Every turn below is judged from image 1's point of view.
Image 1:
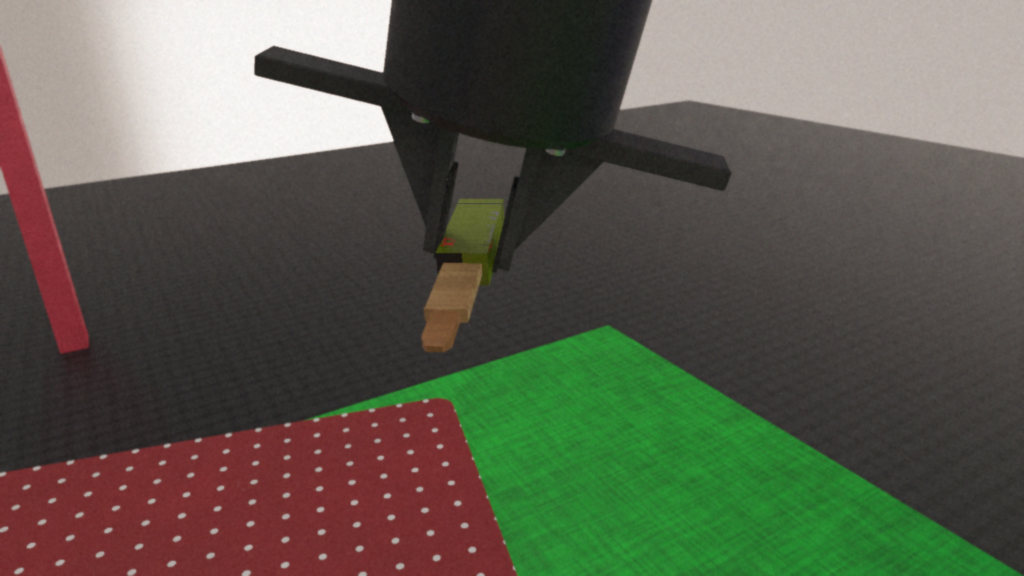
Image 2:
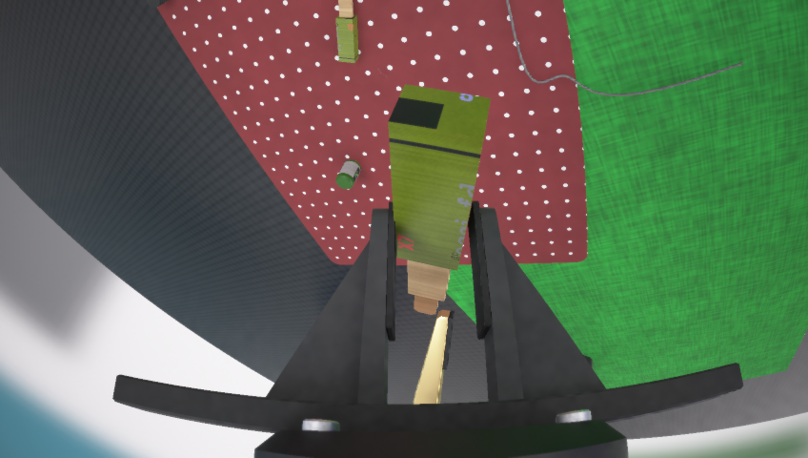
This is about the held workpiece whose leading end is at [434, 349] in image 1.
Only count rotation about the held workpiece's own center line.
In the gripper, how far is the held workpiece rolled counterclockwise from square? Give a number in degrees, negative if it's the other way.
15
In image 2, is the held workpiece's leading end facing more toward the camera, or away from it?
away
